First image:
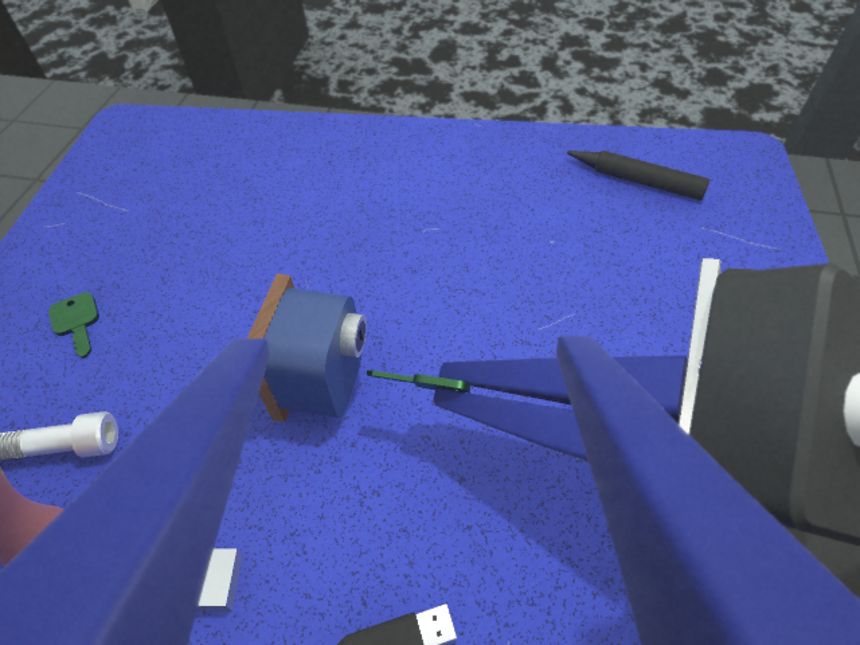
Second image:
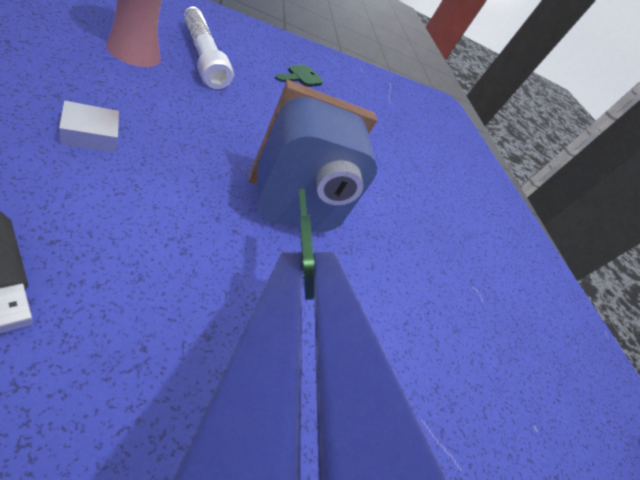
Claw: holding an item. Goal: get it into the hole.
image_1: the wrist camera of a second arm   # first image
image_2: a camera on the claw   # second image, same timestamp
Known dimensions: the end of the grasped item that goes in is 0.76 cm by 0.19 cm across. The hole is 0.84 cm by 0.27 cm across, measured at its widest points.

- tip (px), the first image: (367, 373)
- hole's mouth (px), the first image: (360, 336)
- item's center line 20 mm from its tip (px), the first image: (415, 380)
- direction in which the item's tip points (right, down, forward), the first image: [-0.98, -0.14, 0.13]
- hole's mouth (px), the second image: (340, 188)
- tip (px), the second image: (301, 191)
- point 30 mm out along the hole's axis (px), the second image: (350, 247)
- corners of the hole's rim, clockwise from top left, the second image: (342, 180), (348, 182), (338, 196), (332, 195)
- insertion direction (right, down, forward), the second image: [-0.09, -0.77, 0.63]
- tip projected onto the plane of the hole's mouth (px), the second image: (300, 177)
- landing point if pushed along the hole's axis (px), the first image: (349, 370)
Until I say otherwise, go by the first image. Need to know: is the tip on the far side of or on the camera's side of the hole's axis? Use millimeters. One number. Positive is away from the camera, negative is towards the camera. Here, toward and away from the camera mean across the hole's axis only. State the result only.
-9.1
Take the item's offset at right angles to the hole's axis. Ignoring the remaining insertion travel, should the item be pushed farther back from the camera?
Yes.
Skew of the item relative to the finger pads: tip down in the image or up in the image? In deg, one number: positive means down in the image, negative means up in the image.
4
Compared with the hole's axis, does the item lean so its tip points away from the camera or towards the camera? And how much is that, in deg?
0°
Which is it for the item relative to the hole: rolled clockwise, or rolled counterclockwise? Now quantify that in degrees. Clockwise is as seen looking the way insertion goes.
24° counterclockwise
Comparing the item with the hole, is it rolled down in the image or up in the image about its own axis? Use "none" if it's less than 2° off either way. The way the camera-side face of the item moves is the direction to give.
down
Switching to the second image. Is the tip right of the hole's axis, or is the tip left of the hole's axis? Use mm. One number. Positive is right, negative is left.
-15.0
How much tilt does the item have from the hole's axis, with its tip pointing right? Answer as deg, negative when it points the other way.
0
